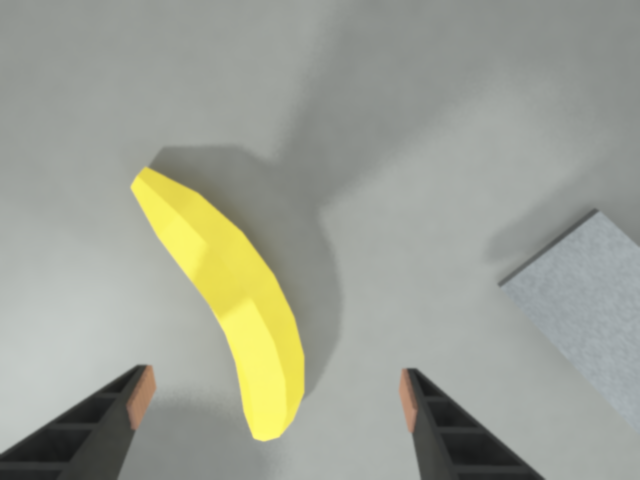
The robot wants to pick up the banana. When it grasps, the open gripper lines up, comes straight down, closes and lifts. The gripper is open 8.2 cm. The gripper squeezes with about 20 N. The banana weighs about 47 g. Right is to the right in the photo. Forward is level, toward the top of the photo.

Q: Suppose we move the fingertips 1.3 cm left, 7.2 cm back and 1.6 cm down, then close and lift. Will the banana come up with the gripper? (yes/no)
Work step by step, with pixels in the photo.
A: Open fingertips: (167, 473) and (351, 474)
Their height above the table: 1.9 cm
Way in: clear.
Between the pads: nothing. They close 2.1 cm to the side of it.
Answer: no

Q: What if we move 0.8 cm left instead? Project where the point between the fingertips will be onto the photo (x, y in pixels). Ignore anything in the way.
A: (253, 378)
